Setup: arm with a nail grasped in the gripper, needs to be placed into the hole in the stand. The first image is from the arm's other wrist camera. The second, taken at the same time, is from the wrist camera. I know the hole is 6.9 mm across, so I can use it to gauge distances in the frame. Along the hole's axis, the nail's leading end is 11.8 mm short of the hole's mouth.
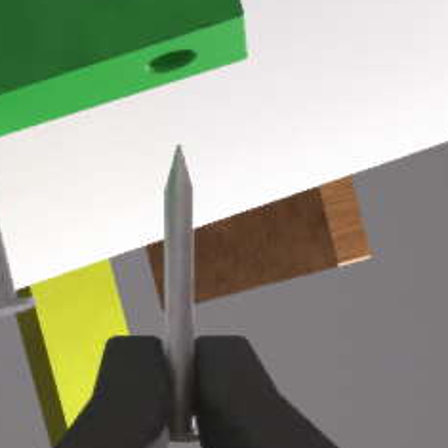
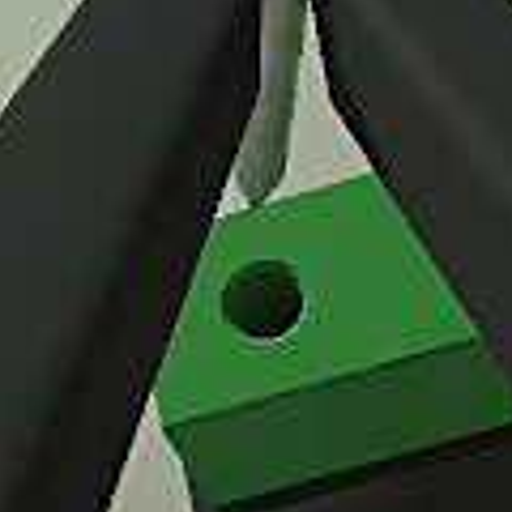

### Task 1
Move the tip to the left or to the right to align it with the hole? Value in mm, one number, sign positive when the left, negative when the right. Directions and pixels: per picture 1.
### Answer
-1.9
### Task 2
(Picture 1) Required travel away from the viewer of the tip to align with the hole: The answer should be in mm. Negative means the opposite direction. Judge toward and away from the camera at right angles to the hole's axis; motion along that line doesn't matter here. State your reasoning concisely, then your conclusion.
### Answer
Picture 1: tip at (178, 145), hole at (170, 62)
Picture 2: tip at (254, 206), hole at (264, 300)
Let g be the gap along the axis, d the offset away from picture 1's camera, and s the offset to the right in picture 1
s ≈ -1.9 mm
In picture 1 it looks 12.2 mm out along the axis: 0.94 g + 0.33 d = 12.2
In picture 2 it looks 7.6 mm out along the axis: 0.43 g + 0.88 d + 0.18 s = 7.6
Solving: g = 11.8 mm, d = 3.2 mm
Answer: -3.2
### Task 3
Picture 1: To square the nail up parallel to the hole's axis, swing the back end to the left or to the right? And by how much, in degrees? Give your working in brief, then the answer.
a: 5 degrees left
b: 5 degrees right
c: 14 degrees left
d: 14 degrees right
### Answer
Tip at (178, 145)
30 mm back along its center line: (179, 339)
If it were straight, that would be at (226, 333)
The difference has a component of 47.4 px to the left
At about 6.54 px/mm, that's 47.4 / 6.54 = 7.2 mm
Its back end leans asin(7.2 / 30) = 14° that way, so its tip points to the right
Answer: d
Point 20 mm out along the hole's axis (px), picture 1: (203, 189)
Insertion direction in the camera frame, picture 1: [-0.24, -0.97, 0.03]
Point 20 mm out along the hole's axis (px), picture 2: (219, 202)
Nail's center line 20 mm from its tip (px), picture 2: (267, 86)
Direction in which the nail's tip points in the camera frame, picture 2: [0.00, 0.59, 0.81]
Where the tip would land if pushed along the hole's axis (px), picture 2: (278, 264)
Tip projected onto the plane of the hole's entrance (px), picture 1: (160, 72)
